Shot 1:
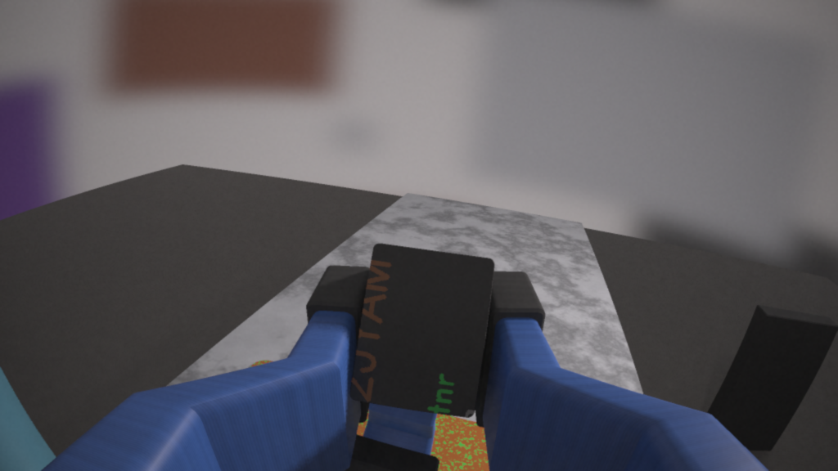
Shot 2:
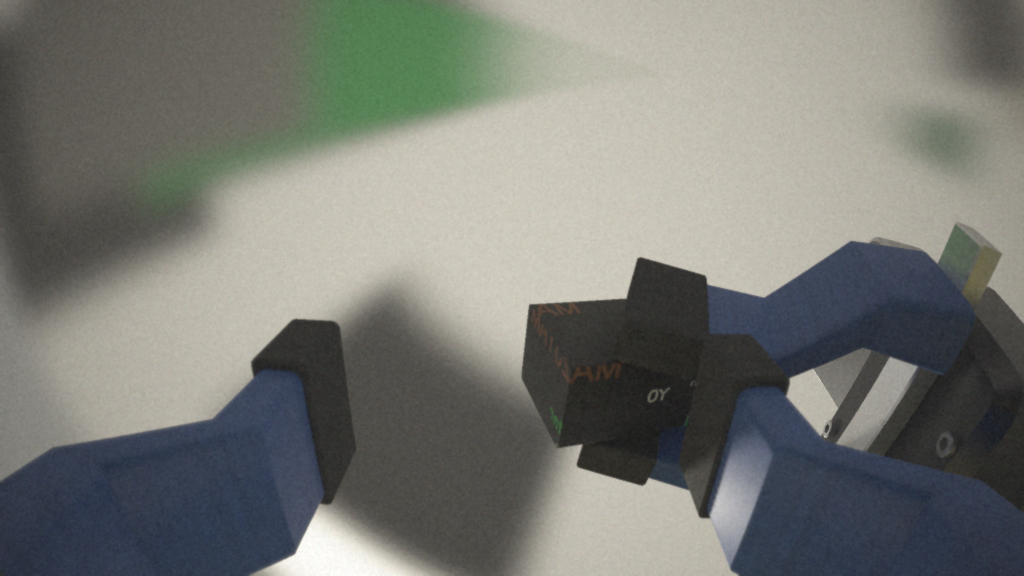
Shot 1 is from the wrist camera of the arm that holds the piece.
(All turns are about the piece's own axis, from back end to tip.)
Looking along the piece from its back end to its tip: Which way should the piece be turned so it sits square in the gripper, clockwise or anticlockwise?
anticlockwise
